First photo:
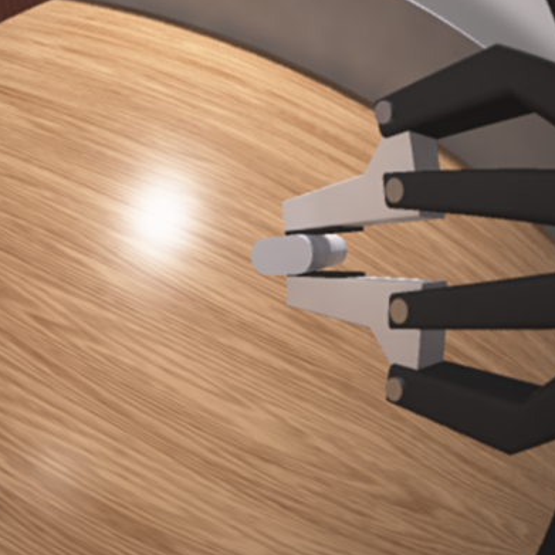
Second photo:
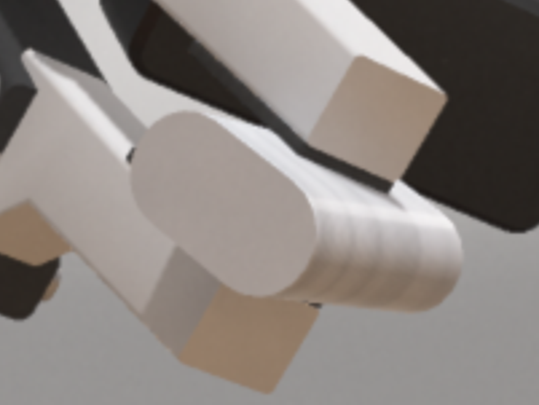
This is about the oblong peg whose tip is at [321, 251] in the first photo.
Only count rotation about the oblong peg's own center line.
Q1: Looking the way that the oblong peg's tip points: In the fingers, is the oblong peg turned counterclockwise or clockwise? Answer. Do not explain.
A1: Counterclockwise
